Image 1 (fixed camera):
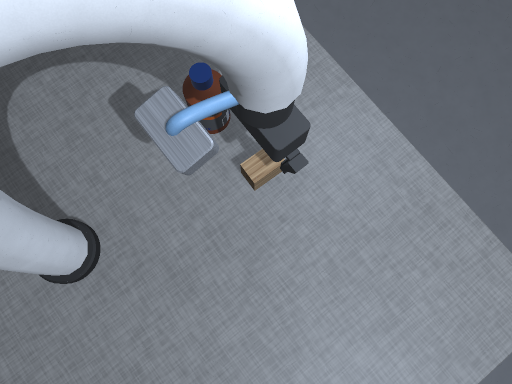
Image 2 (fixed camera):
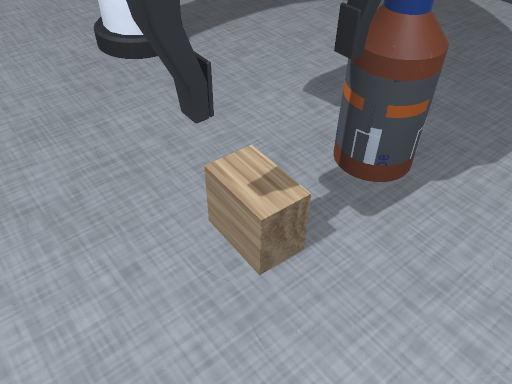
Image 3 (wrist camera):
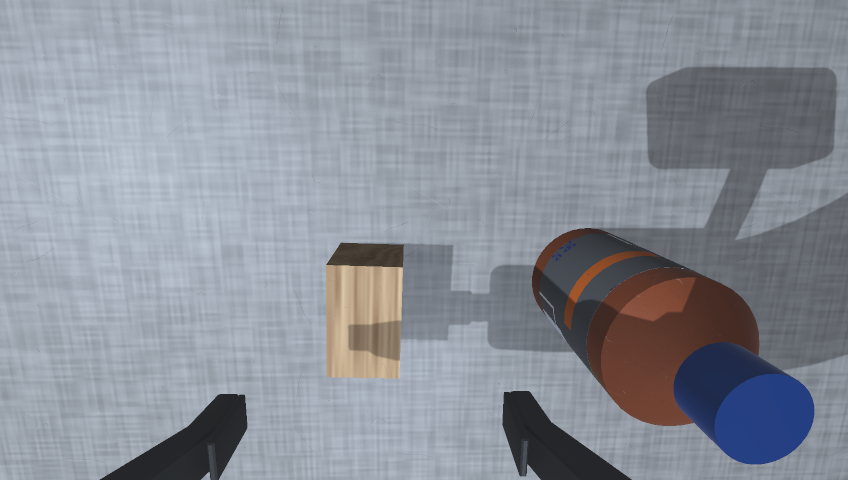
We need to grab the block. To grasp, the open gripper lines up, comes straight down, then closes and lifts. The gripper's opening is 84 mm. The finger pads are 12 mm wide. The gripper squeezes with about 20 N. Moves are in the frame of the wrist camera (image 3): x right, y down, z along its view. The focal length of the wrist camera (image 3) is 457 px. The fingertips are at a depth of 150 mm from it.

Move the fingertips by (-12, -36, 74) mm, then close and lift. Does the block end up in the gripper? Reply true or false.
true
